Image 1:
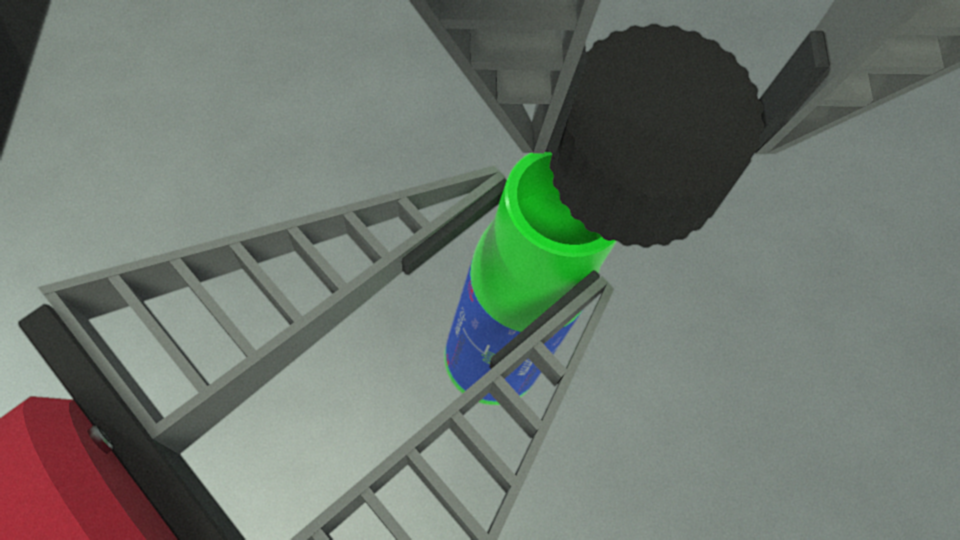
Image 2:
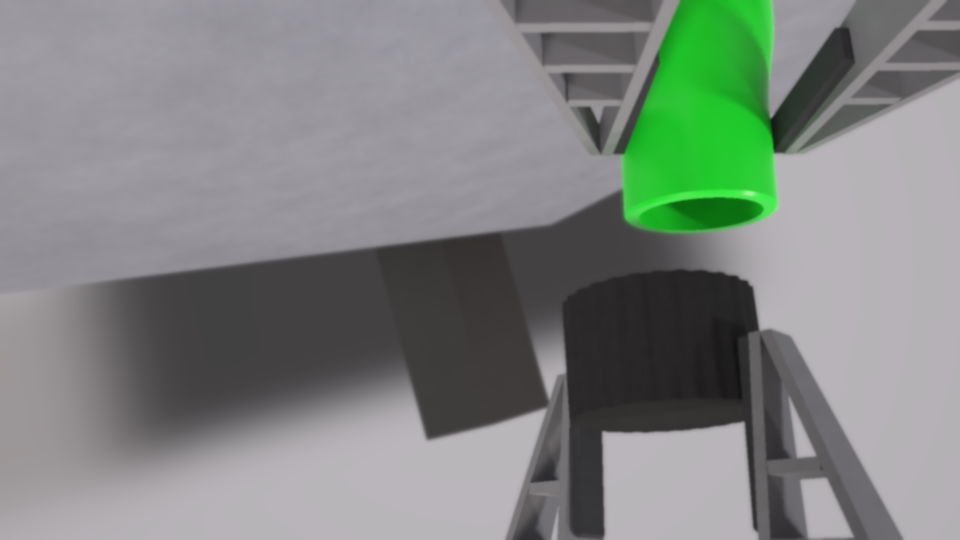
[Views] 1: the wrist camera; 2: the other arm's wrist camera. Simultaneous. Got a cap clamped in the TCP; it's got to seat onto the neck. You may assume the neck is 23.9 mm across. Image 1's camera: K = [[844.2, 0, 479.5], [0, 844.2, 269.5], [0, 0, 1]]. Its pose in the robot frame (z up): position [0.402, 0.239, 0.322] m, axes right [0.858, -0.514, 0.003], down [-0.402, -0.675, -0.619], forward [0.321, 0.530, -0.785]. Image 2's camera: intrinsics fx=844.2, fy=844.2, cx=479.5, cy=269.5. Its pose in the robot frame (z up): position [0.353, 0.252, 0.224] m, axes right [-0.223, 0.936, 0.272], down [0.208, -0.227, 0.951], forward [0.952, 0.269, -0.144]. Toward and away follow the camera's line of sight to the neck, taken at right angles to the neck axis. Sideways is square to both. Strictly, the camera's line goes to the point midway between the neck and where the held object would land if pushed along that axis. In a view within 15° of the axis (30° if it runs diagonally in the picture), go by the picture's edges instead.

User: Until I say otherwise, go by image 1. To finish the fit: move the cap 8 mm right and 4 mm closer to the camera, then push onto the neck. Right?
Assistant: Not yet. That move goes the wrong way. Tilt the cap's rear end 3.5° right and 6.8° farther from the camera, pivoting on its leading end. Move the cap 8 mm left and 4 mm closer to the camera. Then push it straight on.
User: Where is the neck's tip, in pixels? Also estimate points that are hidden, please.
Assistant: (568, 198)
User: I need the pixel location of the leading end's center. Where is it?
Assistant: (637, 165)
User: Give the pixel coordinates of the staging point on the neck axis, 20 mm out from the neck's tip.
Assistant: (596, 139)
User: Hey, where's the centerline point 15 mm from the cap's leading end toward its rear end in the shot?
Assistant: (657, 121)
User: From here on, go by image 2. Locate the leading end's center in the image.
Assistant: (655, 301)
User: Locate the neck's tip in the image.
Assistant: (699, 215)
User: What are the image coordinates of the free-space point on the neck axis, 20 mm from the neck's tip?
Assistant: (708, 338)
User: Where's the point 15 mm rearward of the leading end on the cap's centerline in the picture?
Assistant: (665, 390)
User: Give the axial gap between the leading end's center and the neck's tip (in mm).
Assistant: 13 mm
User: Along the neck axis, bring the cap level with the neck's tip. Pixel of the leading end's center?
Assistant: (651, 226)
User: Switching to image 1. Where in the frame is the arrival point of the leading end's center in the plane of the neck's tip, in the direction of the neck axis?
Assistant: (617, 201)
